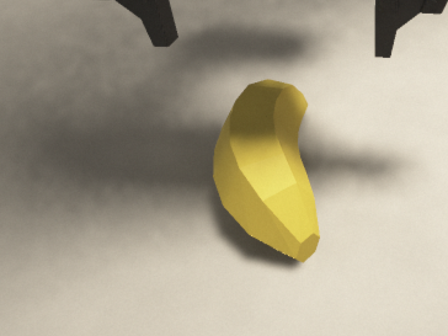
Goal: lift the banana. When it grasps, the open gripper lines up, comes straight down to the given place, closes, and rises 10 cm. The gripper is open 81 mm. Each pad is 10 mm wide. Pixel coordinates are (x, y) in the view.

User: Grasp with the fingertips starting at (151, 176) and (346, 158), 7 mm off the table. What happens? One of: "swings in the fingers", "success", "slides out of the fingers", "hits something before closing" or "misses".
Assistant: success
